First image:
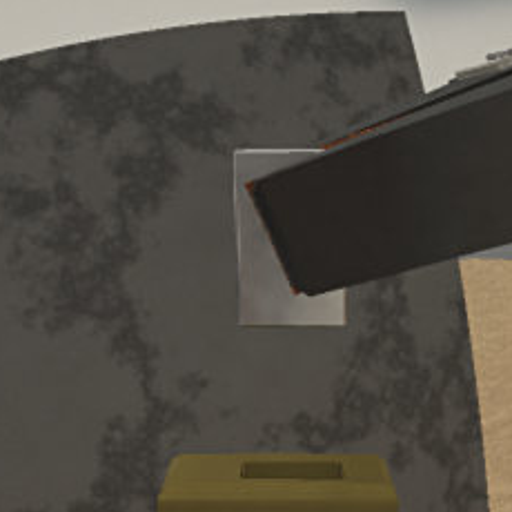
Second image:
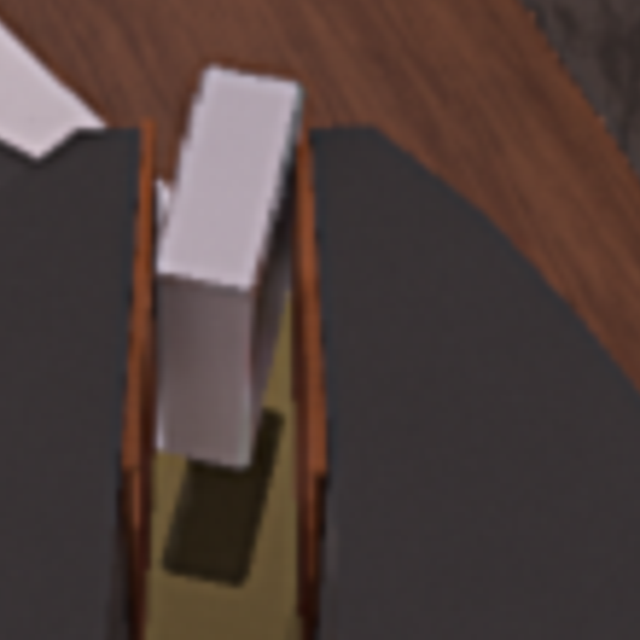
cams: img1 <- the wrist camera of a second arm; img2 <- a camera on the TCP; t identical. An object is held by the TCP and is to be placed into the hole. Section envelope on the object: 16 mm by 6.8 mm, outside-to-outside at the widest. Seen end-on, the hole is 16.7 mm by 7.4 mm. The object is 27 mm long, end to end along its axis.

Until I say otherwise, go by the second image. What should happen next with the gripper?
It's lined up and straight, so guide it straight in.
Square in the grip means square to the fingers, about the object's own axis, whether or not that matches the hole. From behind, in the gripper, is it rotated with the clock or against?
with
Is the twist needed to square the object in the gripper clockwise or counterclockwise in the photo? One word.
counterclockwise
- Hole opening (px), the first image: (292, 470)
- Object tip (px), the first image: (292, 323)
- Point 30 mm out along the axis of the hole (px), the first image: (291, 286)
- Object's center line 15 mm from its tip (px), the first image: (290, 226)
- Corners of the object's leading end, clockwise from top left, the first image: (243, 320), (340, 320), (343, 327), (241, 327)
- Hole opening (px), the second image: (223, 490)
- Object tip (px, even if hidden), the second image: (225, 364)
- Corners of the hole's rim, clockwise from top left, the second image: (203, 395), (287, 411), (245, 589), (157, 571)
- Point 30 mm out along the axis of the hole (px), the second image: (225, 328)
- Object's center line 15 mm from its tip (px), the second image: (227, 266)
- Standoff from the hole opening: 24.2 mm
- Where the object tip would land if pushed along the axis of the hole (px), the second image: (224, 490)
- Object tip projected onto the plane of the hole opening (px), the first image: (292, 470)
